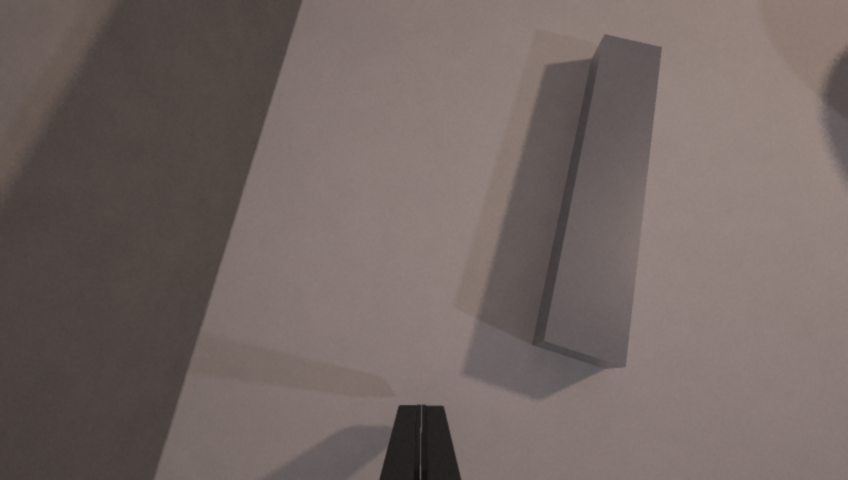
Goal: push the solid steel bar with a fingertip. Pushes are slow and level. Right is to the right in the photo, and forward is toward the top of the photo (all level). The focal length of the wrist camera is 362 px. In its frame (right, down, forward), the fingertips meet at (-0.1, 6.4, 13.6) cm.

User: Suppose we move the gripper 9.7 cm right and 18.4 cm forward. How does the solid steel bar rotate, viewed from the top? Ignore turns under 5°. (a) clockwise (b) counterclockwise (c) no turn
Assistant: c

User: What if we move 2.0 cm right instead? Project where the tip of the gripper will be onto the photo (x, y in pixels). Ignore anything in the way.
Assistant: (475, 410)
